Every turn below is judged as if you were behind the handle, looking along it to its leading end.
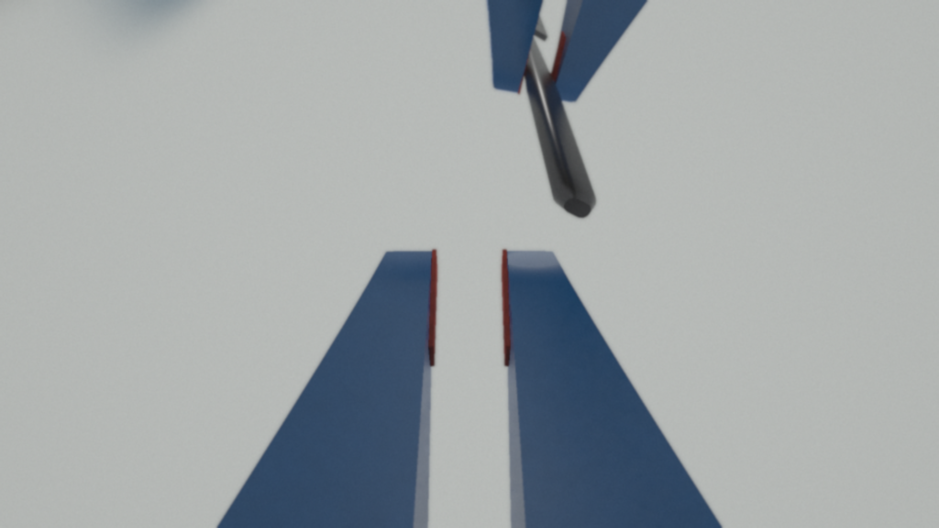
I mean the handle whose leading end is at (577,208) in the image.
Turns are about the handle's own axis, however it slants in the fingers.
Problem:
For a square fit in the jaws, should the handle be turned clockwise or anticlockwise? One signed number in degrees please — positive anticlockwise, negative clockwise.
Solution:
-19
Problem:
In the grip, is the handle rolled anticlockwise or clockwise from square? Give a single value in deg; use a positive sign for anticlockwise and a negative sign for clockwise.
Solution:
19
